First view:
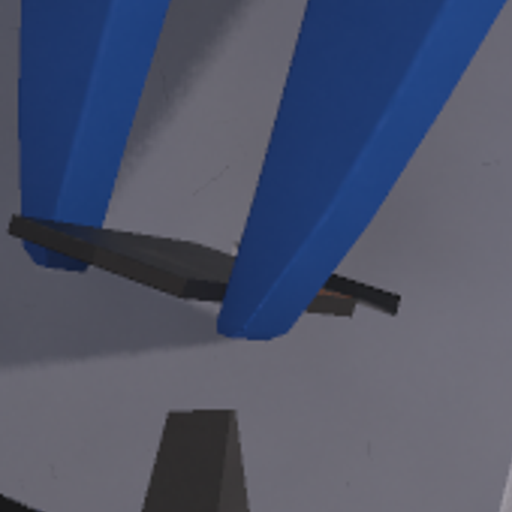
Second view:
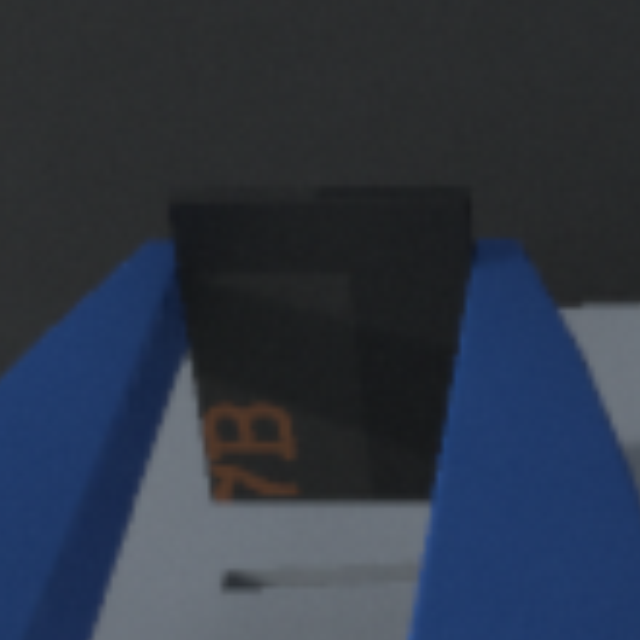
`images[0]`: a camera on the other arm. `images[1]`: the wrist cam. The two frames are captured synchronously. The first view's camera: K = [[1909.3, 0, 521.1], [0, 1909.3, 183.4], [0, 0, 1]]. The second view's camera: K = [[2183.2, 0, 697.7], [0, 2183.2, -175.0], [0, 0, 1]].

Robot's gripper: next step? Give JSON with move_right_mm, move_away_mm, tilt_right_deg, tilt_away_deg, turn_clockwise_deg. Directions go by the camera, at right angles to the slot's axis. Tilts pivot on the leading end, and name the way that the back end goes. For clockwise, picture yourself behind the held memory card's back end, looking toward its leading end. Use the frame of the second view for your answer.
{"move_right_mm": -0.2, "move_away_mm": 0.0, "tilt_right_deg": -1, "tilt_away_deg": 5, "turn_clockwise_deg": -1}
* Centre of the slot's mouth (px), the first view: (313, 278)
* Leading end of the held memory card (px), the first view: (272, 279)
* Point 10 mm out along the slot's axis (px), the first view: (266, 279)
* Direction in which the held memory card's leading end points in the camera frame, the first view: [0.46, 0.12, 0.88]
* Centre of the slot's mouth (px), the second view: (360, 574)
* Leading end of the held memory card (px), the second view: (352, 496)
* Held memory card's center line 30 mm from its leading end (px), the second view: (320, 213)
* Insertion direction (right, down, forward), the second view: [0.06, 0.93, 0.36]
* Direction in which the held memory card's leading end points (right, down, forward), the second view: [0.02, 0.90, 0.44]
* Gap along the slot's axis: 8 mm
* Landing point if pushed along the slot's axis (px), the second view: (363, 574)
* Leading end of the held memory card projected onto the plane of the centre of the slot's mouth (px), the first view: (311, 277)
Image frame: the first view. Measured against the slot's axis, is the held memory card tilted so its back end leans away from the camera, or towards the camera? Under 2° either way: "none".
none
